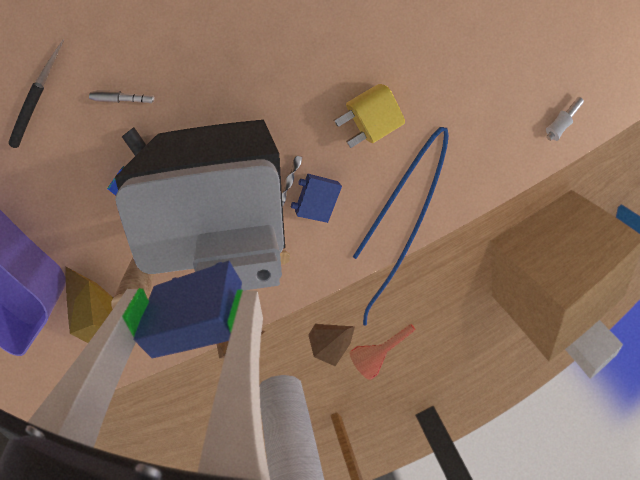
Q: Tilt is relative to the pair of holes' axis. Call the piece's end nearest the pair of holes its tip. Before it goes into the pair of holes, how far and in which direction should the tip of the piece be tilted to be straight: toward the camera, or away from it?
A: 2.9° away from the camera
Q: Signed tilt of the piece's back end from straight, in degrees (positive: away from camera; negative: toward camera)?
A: +2.9°
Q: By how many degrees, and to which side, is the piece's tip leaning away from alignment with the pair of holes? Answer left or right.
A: 6.6 degrees, right
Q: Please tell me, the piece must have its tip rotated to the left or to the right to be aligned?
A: To the left.
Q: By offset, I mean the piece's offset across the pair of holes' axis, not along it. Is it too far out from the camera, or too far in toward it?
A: Too far in toward the camera, 3.6 mm.
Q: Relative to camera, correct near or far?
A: Far
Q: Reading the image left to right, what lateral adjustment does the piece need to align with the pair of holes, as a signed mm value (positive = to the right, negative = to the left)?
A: +17.8 mm
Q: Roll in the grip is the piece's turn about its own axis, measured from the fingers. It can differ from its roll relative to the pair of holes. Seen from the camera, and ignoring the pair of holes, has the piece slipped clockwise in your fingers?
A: No
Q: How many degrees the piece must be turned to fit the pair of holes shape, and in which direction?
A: 17.1° clockwise
